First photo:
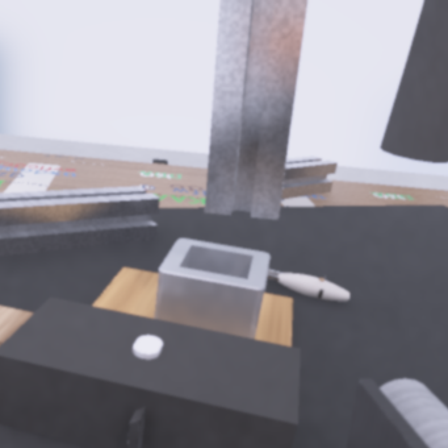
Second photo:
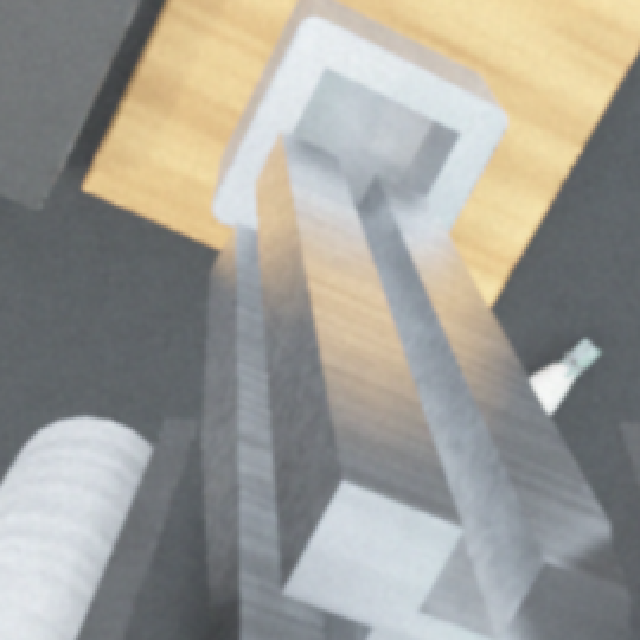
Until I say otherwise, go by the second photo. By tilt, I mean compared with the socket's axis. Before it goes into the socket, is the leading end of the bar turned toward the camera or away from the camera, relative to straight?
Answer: away
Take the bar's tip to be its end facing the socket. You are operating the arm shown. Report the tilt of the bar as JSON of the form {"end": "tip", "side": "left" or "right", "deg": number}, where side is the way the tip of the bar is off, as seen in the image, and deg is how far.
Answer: {"end": "tip", "side": "left", "deg": 3}
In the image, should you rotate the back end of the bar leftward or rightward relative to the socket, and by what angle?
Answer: Leftward, 3°
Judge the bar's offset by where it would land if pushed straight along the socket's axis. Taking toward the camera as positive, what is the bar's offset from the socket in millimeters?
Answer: -2.4 mm
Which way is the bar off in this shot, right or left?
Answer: It's off to the left.
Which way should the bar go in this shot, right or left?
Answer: It should go right.
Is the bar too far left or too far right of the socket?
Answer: left
